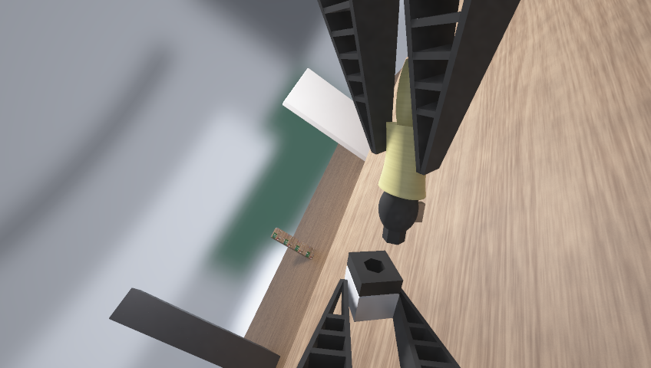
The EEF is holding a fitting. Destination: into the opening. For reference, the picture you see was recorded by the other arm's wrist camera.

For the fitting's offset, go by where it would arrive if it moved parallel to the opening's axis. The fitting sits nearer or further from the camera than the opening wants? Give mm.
Further, 3.6 mm.
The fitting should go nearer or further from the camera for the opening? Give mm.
Nearer, 3.6 mm.
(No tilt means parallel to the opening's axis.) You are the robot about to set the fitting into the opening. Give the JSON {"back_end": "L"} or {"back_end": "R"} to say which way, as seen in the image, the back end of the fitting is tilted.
{"back_end": "L"}
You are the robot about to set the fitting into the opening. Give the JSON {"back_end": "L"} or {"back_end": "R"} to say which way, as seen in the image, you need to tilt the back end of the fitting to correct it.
{"back_end": "R"}
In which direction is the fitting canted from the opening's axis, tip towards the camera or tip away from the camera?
towards
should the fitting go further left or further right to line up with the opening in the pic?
further left
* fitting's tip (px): (393, 239)
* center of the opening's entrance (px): (374, 265)
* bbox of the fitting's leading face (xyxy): [383, 235, 403, 244]
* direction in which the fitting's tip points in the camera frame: [-0.07, 0.96, 0.29]
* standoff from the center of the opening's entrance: 13.6 mm
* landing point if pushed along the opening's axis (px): (387, 263)
